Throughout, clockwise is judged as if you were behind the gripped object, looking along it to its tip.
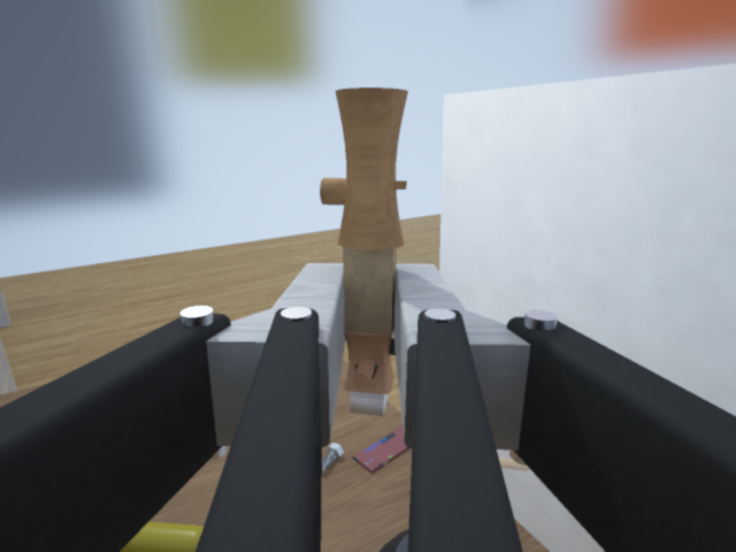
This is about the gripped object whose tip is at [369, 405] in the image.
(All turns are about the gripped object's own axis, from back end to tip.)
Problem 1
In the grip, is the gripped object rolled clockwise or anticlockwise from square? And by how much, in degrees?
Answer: 9° clockwise
